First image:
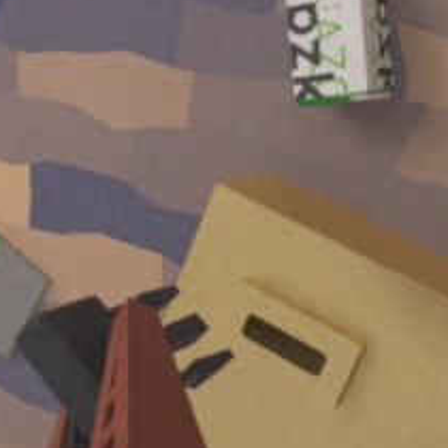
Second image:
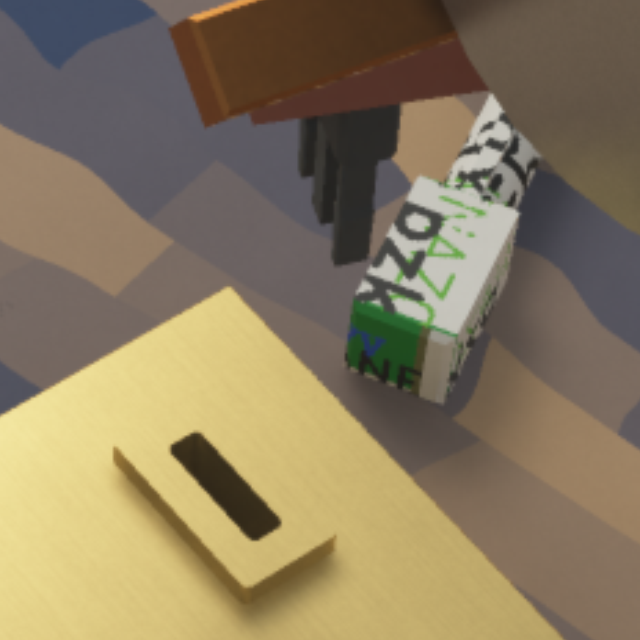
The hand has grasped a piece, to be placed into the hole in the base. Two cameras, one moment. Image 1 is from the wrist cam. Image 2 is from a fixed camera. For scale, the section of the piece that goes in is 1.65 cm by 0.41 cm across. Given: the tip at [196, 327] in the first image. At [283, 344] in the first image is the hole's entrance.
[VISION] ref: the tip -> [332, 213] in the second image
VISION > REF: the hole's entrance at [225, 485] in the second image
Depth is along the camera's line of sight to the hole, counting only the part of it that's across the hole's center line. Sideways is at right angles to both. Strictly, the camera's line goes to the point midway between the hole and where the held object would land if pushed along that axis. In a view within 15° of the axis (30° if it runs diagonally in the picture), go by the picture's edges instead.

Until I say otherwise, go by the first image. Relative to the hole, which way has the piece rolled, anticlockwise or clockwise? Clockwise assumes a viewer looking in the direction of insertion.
Clockwise
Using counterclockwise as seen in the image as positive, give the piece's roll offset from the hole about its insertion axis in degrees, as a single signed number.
-22
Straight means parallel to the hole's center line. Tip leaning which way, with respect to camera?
Toward the camera.
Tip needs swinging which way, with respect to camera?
Away from the camera.
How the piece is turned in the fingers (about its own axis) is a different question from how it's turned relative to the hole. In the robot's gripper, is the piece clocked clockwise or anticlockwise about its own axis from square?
Clockwise
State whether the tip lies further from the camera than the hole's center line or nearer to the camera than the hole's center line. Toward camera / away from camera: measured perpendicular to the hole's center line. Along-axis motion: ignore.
Nearer
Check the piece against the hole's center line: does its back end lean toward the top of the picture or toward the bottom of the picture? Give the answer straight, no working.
Down
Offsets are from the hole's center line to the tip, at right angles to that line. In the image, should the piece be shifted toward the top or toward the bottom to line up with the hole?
Toward the bottom
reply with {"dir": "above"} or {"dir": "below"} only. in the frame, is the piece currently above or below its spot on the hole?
{"dir": "above"}
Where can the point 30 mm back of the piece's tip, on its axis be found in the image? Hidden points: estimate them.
[90, 373]
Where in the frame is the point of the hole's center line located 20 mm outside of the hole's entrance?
[236, 365]
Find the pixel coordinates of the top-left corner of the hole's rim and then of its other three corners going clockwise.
[249, 311], [328, 356], [318, 379], [239, 334]
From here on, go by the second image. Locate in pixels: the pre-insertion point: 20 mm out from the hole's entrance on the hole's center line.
[235, 387]
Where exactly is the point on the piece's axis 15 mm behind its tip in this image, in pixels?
[339, 130]
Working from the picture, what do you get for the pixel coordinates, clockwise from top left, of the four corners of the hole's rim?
[165, 447], [197, 429], [285, 524], [252, 543]
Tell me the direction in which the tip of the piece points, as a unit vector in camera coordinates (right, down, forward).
[-0.06, 0.58, 0.81]
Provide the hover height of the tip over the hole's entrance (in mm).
43.5 mm
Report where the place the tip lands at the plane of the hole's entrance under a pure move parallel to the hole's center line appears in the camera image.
[303, 436]
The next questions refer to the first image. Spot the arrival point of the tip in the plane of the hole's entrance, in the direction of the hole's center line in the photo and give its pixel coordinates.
[307, 286]
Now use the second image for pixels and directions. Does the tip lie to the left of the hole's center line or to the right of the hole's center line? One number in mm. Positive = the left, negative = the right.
-8.8
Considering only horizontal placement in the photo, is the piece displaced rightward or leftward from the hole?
It's displaced rightward.
